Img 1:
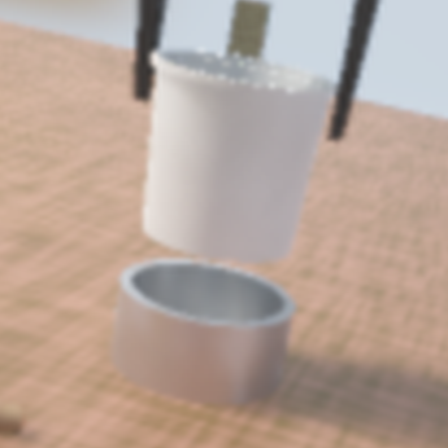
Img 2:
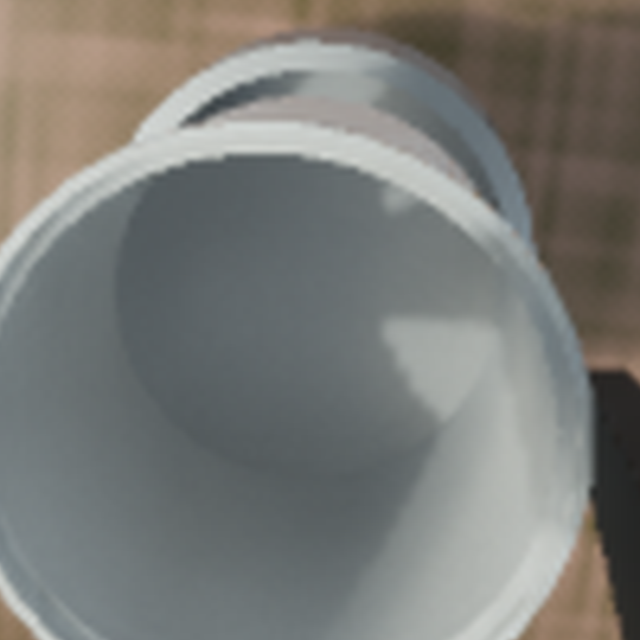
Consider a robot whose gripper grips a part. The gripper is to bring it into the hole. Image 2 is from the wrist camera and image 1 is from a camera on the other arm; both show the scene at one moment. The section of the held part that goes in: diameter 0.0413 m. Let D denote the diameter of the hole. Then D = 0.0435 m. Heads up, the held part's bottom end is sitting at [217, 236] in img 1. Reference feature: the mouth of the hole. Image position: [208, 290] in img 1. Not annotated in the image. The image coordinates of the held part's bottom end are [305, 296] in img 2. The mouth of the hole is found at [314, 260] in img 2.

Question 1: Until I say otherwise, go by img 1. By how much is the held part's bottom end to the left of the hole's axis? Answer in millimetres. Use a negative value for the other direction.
0.0

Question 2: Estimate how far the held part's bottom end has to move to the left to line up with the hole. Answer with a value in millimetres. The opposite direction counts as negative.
0.0
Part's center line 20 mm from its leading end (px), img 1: [229, 165]
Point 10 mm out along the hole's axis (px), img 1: [214, 256]
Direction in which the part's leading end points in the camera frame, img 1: [-0.17, 0.93, 0.32]
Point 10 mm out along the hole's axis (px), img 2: [309, 282]
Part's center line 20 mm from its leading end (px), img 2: [290, 352]
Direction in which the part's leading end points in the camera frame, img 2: [0.02, -0.35, 0.94]
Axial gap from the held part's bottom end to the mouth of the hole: 15.9 mm
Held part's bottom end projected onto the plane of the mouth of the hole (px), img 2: [314, 260]
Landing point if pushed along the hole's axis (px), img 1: [208, 290]

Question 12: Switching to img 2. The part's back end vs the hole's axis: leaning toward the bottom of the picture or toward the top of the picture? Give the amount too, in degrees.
0°
